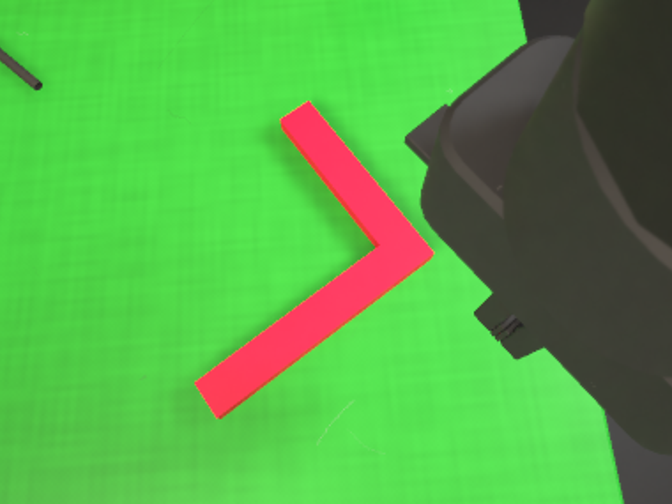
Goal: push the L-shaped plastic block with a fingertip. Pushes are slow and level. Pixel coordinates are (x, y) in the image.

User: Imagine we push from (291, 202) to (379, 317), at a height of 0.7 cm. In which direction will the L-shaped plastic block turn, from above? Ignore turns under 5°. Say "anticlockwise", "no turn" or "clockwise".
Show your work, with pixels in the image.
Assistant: In the image, it goes mostly down.
The center of mass is at (329, 256).
The push's line passes through the center of mass.
Pushing down, through the center of mass, slides it with almost no turn.
Answer: no turn
